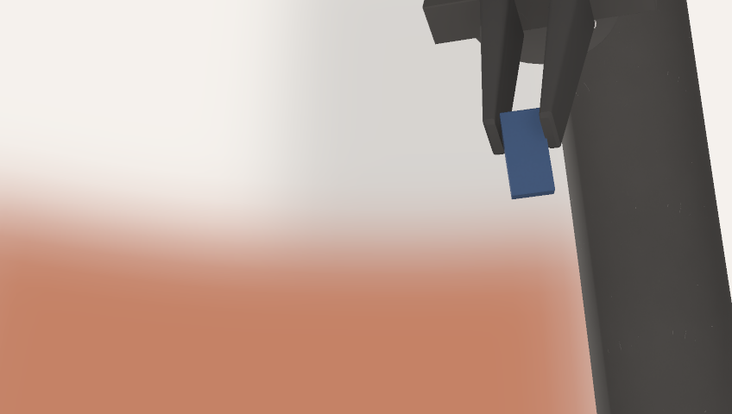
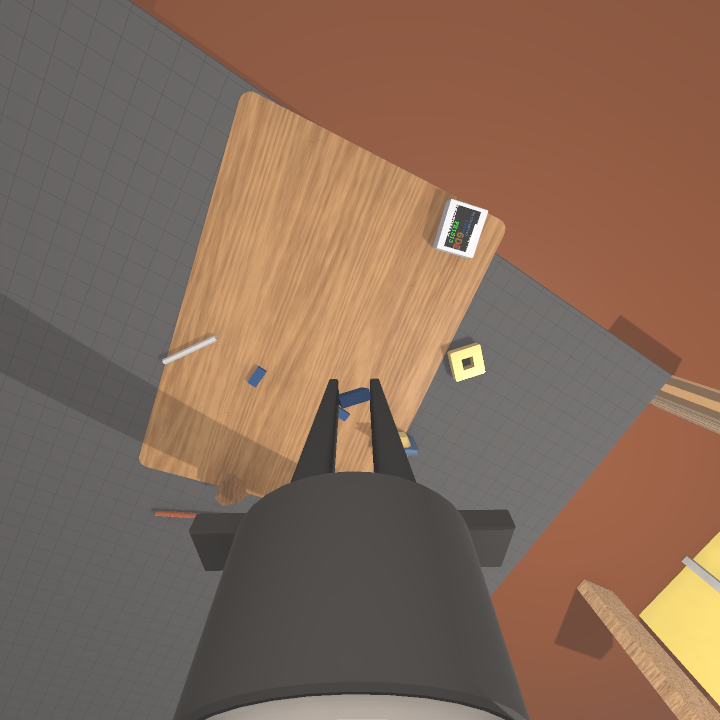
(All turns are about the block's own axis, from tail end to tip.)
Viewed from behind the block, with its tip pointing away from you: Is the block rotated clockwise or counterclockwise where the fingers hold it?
counterclockwise
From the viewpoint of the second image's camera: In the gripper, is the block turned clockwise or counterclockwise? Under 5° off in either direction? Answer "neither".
counterclockwise
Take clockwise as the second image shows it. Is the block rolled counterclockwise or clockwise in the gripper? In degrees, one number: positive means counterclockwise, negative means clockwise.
+16
